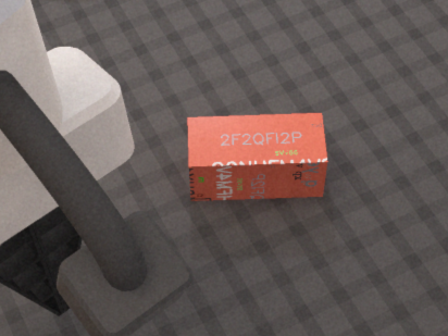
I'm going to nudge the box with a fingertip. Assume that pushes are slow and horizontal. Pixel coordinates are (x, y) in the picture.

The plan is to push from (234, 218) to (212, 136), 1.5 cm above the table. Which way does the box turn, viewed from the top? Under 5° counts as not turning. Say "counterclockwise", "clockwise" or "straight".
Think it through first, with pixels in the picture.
In the picture, it goes mostly up.
The center of mass is at (255, 157).
The push's line passes left of the center of mass.
Pushing up, left of the center of mass, turns it clockwise.
Answer: clockwise
